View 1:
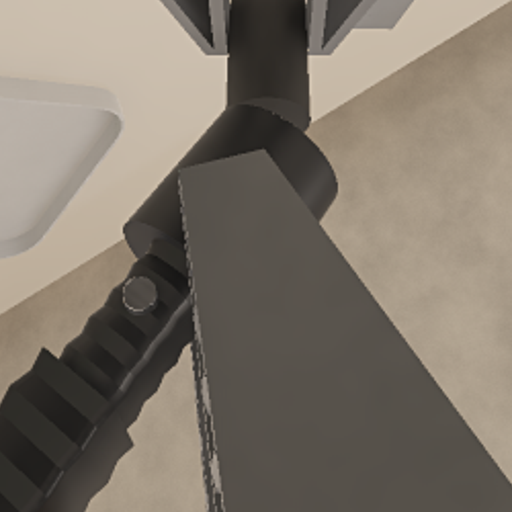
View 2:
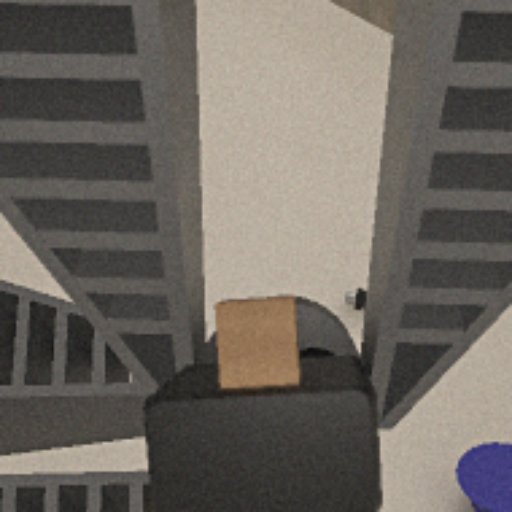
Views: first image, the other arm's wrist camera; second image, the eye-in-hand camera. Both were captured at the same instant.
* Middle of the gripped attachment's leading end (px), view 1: (277, 155)
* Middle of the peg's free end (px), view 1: (267, 120)
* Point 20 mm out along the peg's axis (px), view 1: (268, 243)
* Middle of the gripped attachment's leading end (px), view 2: (285, 367)
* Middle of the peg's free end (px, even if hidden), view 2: (299, 395)
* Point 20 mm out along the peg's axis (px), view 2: (304, 332)
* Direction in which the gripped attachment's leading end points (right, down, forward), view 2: [0.08, -0.13, 0.99]
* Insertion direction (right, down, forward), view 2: [0.02, 0.44, 0.90]
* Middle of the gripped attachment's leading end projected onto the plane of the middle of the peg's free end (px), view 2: (284, 388)
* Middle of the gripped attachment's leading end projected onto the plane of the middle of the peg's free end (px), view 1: (276, 113)
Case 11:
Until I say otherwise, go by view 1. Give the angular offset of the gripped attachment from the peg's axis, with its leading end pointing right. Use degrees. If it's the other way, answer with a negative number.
33
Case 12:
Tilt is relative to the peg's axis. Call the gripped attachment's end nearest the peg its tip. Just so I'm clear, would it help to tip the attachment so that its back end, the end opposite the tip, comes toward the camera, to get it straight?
No
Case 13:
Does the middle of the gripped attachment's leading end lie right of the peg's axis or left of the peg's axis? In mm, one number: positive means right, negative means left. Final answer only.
1.4
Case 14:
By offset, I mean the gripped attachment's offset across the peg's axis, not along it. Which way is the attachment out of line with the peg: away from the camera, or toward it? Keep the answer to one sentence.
It is out of line toward the camera.
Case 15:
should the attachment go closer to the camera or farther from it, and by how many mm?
farther from the camera, 2.1 mm
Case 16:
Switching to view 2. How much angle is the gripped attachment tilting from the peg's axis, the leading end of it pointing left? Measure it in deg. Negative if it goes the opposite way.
-1
